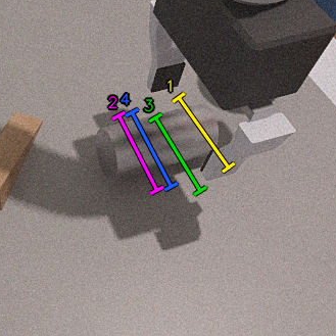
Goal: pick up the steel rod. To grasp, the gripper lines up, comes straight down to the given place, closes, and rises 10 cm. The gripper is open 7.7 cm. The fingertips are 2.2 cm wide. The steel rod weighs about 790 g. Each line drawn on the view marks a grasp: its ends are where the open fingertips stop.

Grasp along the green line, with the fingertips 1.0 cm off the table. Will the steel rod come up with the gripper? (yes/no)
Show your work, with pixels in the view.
Open fingertips: [155, 117] and [200, 190]
Way in: clear.
The fingers overlap it by 3.0 cm from their tips.
Width at the pads: 3.9 cm
Once gripped, the pads press on it head-on.
Weight: about 790 g
Center of mass: [155, 142], 1.8 cm horizontally from the middle of where it's gripped
The pads can hold that.
Answer: yes
